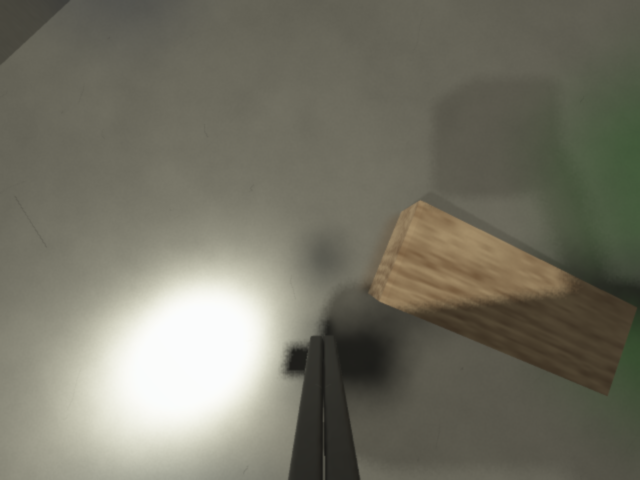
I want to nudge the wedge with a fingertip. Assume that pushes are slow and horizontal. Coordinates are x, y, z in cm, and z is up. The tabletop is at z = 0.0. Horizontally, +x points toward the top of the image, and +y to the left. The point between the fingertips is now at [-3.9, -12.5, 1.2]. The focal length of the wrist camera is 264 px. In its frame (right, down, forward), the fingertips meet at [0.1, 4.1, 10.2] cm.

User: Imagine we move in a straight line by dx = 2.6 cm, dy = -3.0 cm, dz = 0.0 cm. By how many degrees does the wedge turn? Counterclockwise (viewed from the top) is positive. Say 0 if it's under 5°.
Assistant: -14

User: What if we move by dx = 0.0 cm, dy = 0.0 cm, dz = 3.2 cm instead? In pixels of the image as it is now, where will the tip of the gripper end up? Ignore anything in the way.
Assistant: [323, 383]

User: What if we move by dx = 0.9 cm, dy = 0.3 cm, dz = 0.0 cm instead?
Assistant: [314, 321]

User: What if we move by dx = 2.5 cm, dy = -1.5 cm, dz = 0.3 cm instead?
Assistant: [362, 279]
